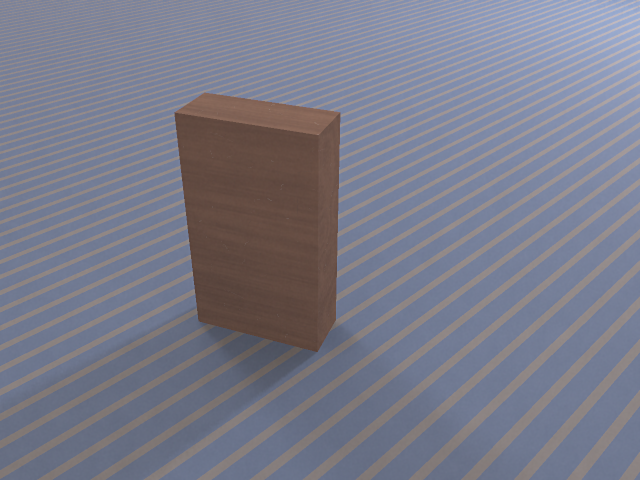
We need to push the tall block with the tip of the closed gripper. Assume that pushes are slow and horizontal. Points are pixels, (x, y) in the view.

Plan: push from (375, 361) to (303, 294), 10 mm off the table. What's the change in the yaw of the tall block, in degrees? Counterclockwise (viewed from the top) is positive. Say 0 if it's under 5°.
20

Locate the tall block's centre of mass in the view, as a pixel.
(262, 226)
